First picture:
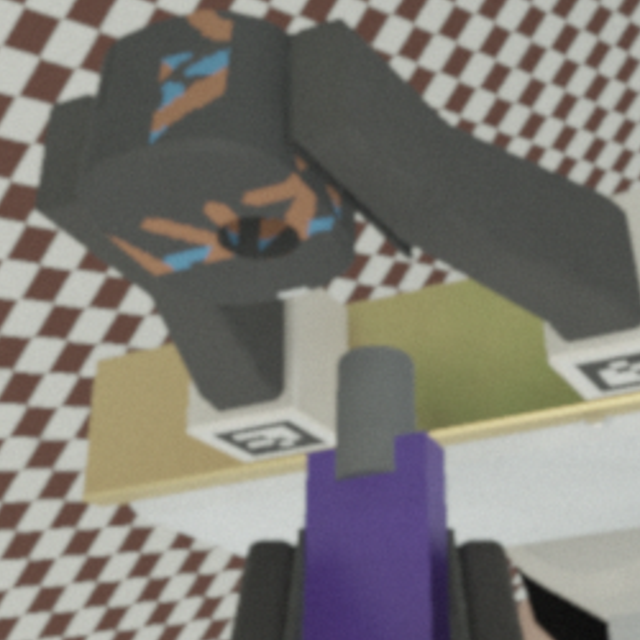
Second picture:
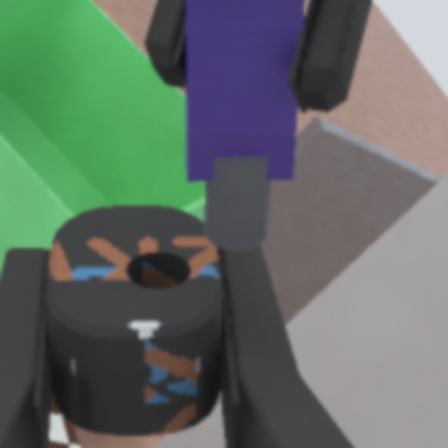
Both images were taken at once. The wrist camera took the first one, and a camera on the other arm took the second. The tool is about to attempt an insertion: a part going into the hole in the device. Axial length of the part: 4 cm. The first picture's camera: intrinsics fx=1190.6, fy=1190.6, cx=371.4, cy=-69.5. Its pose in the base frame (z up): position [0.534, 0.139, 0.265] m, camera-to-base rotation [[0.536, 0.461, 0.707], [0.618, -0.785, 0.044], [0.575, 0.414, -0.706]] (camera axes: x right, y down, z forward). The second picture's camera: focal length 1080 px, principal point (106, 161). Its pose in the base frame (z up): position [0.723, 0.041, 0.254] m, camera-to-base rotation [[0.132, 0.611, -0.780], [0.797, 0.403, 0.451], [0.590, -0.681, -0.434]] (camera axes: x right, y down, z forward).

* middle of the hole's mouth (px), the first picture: (258, 238)
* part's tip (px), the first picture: (375, 361)
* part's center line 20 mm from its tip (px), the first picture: (375, 595)
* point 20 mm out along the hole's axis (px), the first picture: (242, 444)
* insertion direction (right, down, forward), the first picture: [0.00, -0.71, 0.70]
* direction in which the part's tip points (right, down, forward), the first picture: [0.00, -0.71, 0.70]
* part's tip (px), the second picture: (235, 234)
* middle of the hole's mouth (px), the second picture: (158, 269)
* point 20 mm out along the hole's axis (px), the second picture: (157, 129)
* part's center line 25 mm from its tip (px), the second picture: (243, 30)
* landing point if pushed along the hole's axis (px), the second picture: (233, 309)
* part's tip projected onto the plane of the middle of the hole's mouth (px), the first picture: (375, 259)

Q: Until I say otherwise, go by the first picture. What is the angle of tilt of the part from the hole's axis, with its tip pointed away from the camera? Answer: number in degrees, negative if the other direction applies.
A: 0

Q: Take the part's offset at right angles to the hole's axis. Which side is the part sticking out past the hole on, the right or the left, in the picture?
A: right

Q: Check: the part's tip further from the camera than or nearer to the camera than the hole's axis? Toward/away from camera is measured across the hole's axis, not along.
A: further

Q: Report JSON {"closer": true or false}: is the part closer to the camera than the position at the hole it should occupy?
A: {"closer": false}
